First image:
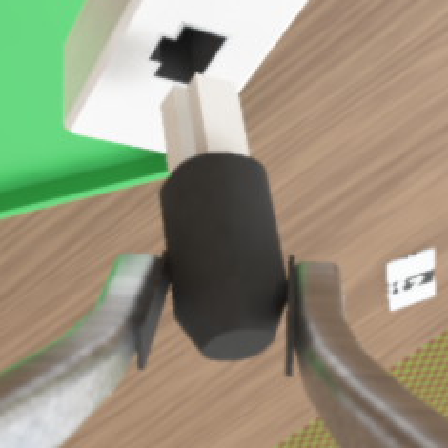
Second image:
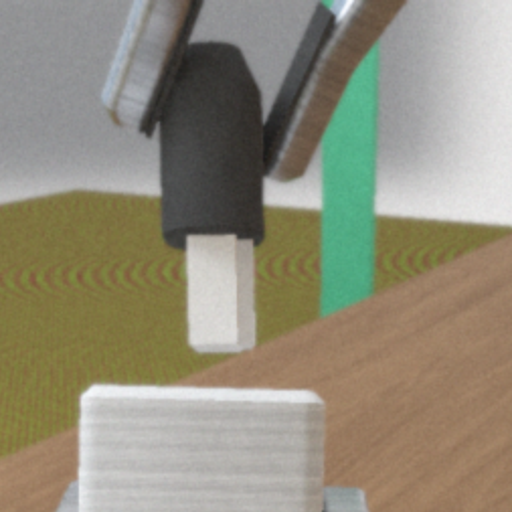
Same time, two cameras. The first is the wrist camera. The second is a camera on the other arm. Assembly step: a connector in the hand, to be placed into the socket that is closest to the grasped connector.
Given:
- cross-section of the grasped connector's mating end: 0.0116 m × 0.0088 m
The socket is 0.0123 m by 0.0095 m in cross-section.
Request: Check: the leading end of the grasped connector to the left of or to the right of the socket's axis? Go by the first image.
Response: Right
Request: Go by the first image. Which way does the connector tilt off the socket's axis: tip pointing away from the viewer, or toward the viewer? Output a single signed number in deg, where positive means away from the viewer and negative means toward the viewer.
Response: -1
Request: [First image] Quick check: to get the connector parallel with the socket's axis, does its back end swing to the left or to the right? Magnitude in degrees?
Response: Left, 3 degrees
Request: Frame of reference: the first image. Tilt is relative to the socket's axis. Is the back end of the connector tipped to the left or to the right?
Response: right
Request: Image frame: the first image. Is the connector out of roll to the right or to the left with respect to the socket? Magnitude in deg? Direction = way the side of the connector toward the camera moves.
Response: 0 degrees
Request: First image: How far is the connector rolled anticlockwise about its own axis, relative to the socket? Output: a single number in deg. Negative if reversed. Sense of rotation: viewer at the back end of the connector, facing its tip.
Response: 0
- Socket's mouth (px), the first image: [189, 57]
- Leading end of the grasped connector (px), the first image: [199, 100]
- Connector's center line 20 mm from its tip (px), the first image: [216, 211]
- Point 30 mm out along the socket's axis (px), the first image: [205, 220]
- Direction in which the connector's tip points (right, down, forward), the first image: [-0.15, -0.86, 0.48]
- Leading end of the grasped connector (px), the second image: [216, 348]
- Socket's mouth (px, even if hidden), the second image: [221, 406]
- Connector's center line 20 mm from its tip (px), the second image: [213, 206]
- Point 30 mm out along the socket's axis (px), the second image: [227, 193]
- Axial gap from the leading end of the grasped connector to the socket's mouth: 8.2 mm
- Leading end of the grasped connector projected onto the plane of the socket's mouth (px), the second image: [214, 406]
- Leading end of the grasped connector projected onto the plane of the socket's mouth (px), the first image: [195, 59]
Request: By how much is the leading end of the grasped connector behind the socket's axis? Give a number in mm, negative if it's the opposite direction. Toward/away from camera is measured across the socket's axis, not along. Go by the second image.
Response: 0.3
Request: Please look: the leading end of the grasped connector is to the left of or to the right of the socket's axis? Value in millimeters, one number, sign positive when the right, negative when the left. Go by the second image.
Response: -1.0
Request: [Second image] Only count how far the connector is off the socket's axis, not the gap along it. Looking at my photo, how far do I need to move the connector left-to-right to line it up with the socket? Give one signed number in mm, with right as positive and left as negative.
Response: +1.0 mm
